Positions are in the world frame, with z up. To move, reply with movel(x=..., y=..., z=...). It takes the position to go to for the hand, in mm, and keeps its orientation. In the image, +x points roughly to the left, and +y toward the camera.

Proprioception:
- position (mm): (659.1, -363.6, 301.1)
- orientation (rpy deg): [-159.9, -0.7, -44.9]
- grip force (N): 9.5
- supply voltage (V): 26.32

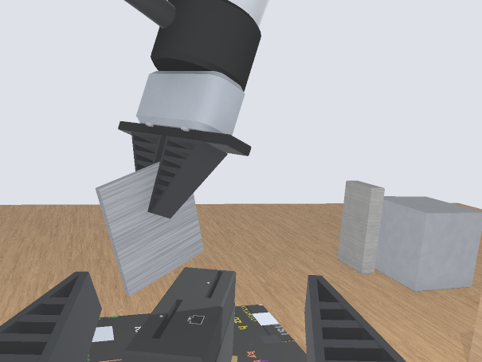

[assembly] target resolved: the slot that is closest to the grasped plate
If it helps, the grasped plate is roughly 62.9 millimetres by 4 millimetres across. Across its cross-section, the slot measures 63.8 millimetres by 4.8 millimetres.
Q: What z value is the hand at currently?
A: 301.1 mm

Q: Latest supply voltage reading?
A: 26.32 V

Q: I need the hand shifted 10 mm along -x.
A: movel(x=649.1, y=-363.6, z=301.1)
